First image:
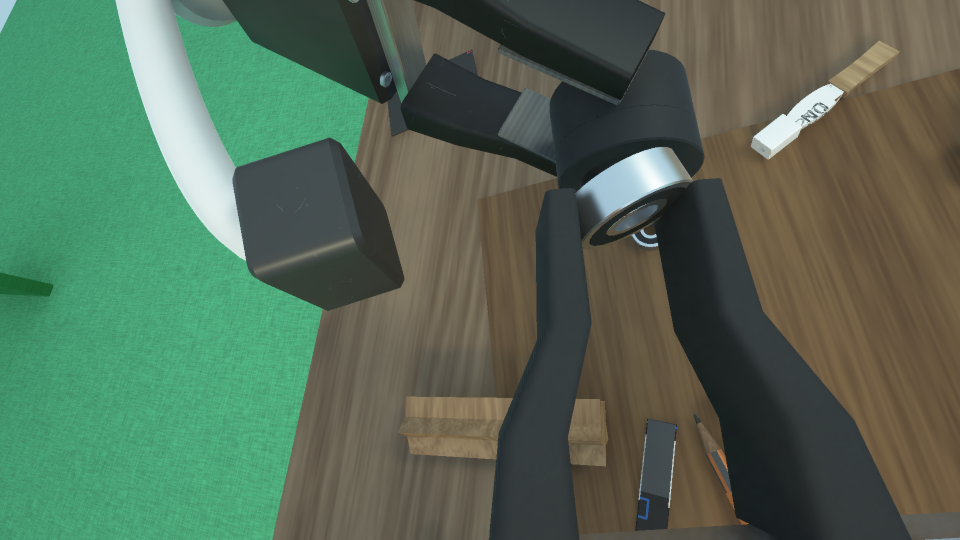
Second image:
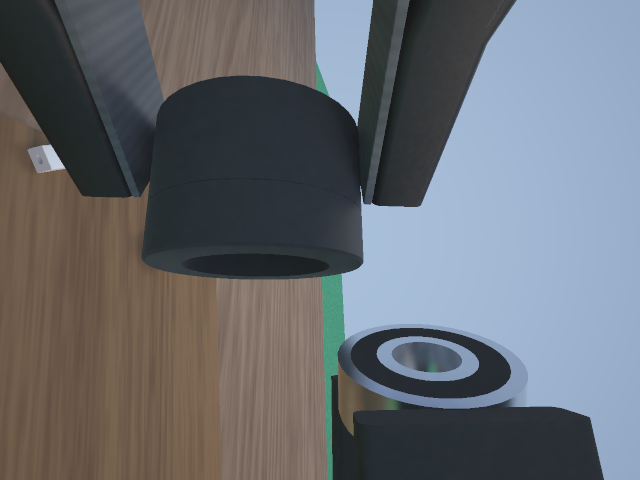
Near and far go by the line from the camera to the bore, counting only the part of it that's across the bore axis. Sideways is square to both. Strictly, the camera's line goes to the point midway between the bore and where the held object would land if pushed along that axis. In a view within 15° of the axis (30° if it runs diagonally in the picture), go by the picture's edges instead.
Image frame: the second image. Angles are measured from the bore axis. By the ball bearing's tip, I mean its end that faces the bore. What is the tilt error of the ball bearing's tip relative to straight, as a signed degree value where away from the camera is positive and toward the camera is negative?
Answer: -21°

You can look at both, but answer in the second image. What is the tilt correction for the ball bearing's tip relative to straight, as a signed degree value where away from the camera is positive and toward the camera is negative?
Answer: +21°

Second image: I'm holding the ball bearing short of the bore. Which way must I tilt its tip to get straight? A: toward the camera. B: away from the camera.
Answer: B

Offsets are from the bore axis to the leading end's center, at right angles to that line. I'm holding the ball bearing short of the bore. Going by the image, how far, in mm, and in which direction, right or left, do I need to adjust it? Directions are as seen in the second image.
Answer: 25.0 mm, left

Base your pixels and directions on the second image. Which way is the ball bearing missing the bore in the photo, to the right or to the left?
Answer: It's missing it to the right.

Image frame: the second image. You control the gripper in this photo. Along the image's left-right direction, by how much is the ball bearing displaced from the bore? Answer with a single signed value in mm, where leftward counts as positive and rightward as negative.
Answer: -25.0 mm

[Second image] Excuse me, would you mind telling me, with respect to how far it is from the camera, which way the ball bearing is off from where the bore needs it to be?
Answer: Too near the camera

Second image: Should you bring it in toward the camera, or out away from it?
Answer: Out away from it
